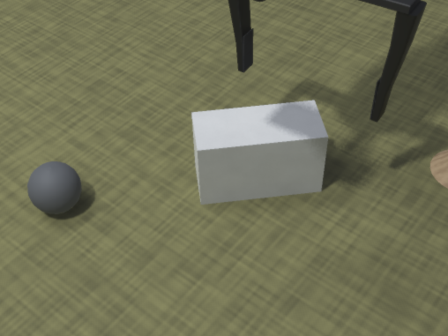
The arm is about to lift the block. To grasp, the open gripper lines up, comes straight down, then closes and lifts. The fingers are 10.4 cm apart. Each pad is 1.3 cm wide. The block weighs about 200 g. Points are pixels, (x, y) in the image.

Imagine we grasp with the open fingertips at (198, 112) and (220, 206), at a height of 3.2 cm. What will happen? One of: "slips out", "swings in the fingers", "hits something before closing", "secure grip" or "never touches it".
secure grip
